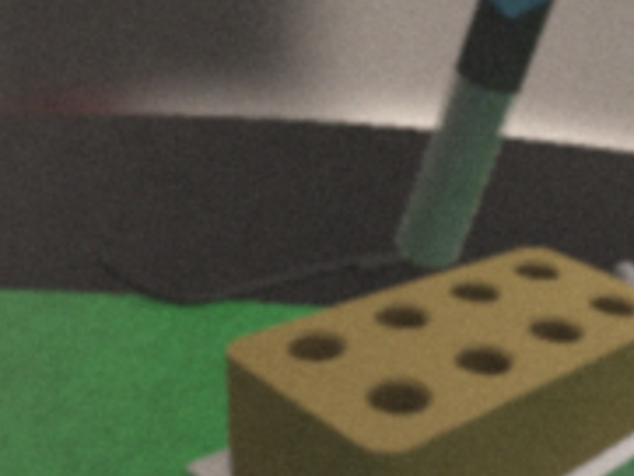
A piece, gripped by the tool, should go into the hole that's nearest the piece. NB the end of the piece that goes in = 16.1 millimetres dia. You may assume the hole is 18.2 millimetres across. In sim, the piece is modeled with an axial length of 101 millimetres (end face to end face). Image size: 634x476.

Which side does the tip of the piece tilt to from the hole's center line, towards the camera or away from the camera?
away
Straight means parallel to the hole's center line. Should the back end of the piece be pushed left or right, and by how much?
Left, 12°
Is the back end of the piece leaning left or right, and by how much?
Right, 12°
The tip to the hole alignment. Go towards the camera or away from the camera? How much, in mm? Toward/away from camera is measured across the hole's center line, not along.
away, 0.8 mm
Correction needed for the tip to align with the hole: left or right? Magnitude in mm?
left, 3.9 mm
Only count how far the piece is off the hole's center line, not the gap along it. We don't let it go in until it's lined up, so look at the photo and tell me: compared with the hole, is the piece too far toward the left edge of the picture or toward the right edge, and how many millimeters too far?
Toward the right edge, 3.9 mm
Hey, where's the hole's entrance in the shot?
(397, 394)
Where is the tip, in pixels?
(425, 251)
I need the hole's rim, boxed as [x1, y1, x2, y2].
[365, 378, 428, 411]
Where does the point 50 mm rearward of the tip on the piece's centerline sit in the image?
(487, 78)
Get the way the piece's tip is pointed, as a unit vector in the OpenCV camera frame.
[-0.25, 0.69, 0.67]
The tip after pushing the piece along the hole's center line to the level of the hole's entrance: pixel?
(410, 397)
